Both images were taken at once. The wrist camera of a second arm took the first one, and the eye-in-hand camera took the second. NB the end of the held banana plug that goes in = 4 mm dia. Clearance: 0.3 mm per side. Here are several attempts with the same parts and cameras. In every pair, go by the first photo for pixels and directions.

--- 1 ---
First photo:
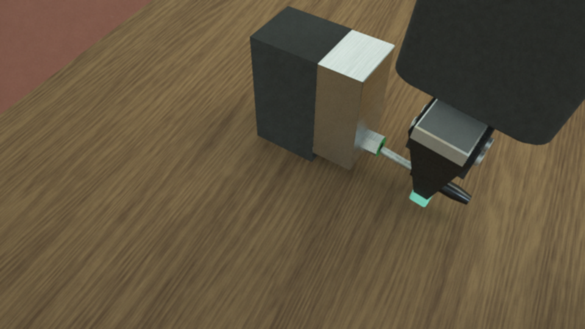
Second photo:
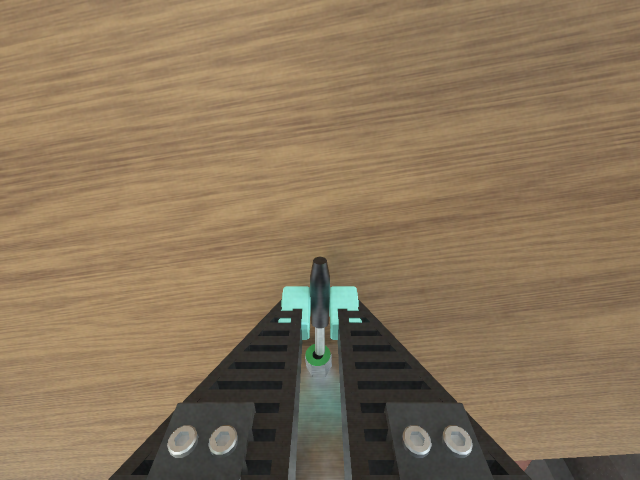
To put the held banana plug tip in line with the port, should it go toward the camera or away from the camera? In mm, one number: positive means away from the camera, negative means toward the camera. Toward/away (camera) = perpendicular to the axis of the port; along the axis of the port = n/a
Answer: 0.0
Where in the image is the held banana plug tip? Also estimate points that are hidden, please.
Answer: [380, 149]
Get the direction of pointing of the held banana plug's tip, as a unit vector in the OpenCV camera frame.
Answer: [-0.80, -0.51, 0.31]
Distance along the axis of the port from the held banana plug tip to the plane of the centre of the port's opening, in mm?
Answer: 0.3 mm

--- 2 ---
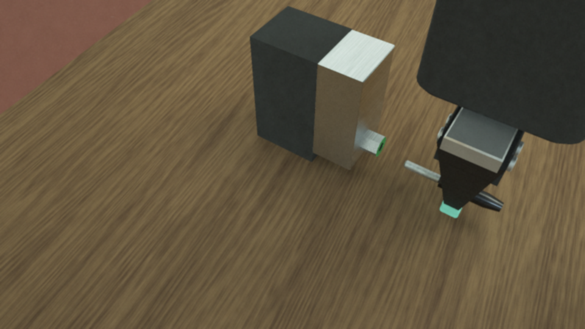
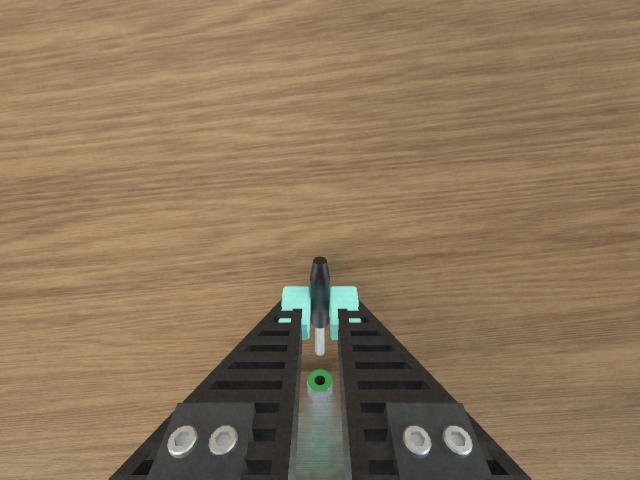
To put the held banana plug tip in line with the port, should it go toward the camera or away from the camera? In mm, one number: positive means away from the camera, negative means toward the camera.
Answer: -2.7
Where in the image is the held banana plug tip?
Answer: [404, 163]
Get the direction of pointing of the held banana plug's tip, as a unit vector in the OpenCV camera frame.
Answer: [-0.84, -0.42, 0.36]
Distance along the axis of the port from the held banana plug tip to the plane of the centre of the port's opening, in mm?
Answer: 13.3 mm

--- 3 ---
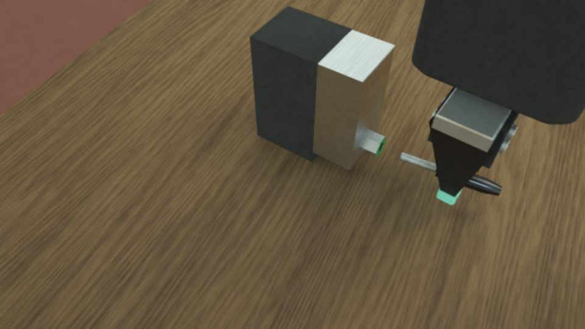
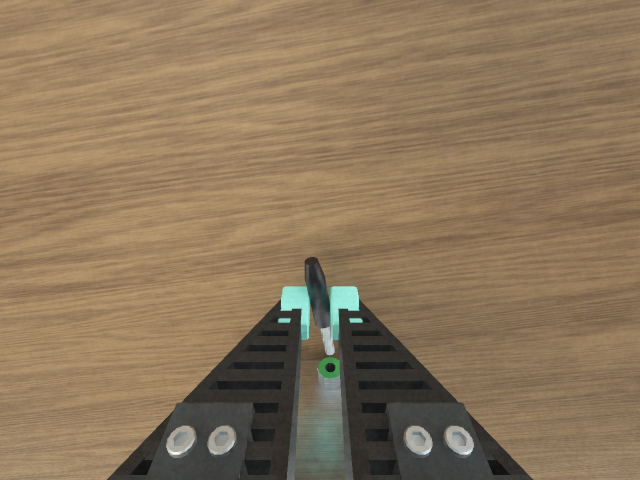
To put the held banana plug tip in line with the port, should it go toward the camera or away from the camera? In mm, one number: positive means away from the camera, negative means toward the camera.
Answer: +0.2
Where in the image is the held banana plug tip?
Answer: [400, 155]
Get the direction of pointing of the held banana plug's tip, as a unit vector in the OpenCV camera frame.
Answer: [-0.90, -0.34, 0.28]
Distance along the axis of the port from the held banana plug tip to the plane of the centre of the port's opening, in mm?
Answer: 10.2 mm

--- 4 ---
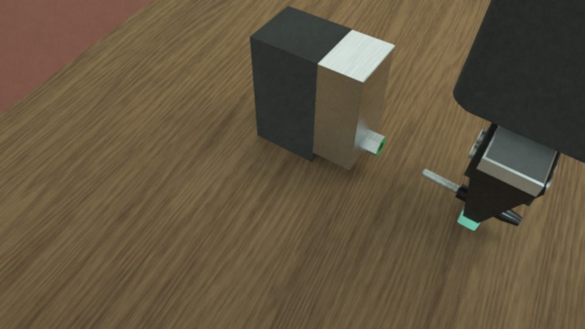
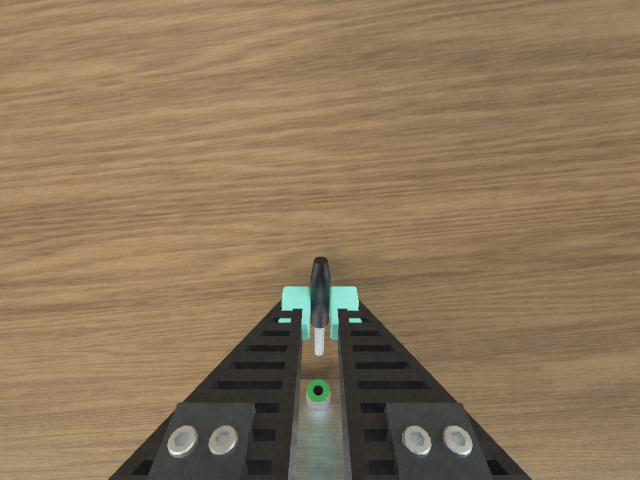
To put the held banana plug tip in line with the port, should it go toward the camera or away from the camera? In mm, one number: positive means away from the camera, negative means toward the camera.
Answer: -2.3
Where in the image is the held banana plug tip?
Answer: [422, 171]
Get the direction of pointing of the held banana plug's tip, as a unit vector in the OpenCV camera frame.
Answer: [-0.83, -0.46, 0.32]
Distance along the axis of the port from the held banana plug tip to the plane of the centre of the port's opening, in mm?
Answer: 22.5 mm

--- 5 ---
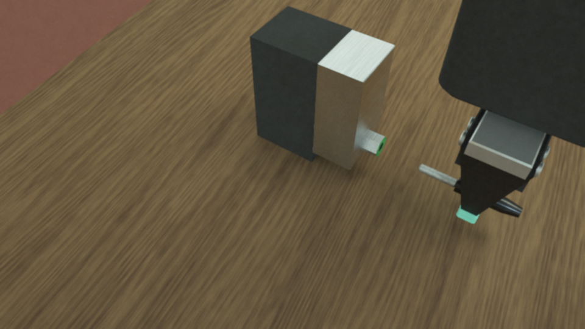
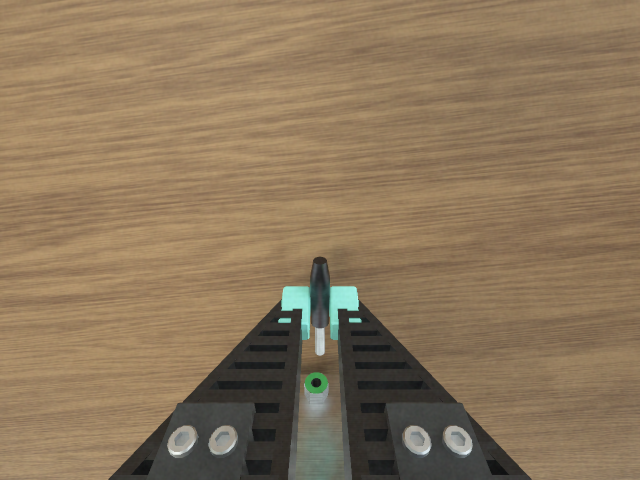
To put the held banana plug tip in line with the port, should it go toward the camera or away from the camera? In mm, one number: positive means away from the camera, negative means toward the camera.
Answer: +1.1
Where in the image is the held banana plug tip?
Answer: [419, 167]
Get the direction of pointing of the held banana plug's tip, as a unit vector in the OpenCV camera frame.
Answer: [-0.84, -0.42, 0.36]
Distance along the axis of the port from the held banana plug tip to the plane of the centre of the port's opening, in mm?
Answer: 20.7 mm
